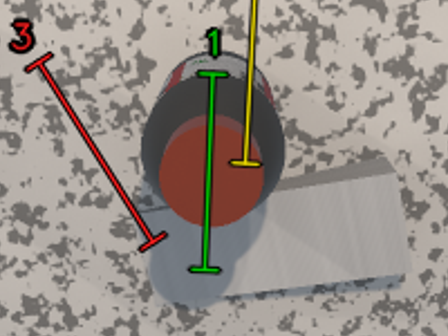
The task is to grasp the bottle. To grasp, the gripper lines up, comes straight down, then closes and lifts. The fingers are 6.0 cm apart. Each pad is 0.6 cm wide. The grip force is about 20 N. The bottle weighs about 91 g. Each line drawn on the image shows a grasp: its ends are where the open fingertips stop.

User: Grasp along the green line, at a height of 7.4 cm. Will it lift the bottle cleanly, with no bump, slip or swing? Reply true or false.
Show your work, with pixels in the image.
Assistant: Open fingertips: (204, 269) and (212, 74)
Way in: clear.
The fingers overlap it by 2.7 cm from their tips.
Width at the pads: 3.9 cm
Once gripped, the pads press on it about 30° from head-on.
Weight: about 91 g
Center of mass: (214, 133), 0.2 cm horizontally from the middle of where it's gripped
The pads can hold that.
Answer: true
